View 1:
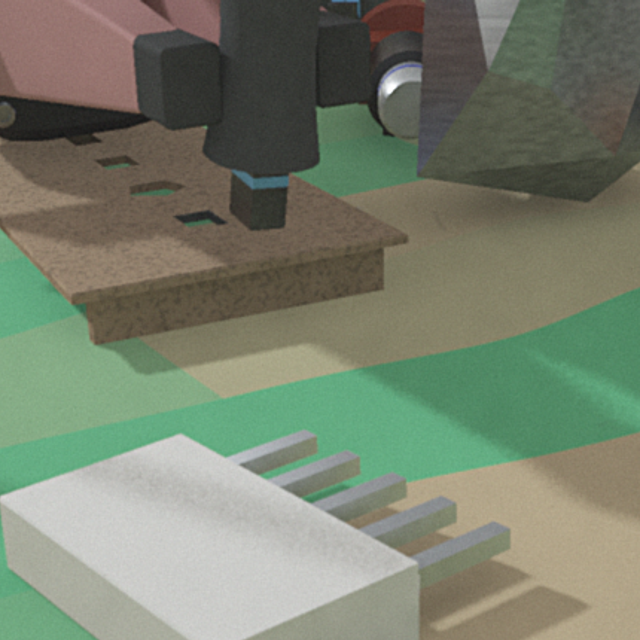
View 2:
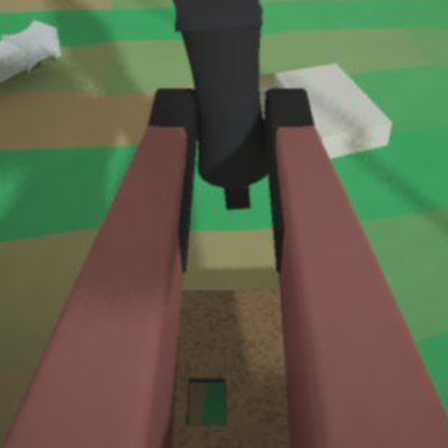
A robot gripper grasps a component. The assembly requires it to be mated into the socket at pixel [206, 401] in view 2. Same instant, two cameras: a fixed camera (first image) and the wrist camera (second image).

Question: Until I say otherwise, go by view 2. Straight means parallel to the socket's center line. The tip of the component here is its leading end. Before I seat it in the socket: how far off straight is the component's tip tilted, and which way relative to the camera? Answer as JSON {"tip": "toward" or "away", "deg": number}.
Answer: {"tip": "toward", "deg": 5}

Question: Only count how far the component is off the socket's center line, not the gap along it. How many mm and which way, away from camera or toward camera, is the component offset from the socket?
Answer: 44 mm away from the camera.

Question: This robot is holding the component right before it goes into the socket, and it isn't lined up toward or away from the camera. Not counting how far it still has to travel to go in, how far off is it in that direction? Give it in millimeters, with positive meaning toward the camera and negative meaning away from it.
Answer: -44 mm

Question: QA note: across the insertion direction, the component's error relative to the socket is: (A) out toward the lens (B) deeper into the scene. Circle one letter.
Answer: B

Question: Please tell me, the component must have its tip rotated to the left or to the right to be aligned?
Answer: To the left.

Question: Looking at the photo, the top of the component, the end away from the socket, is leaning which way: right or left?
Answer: left

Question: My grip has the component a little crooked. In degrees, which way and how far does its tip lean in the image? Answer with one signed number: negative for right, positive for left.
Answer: -5°

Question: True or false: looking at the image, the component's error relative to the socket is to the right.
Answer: True

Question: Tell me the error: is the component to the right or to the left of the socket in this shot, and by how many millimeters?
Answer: To the right, 7 millimeters

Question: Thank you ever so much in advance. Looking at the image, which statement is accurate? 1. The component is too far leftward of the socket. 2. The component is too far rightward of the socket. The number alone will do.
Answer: 2
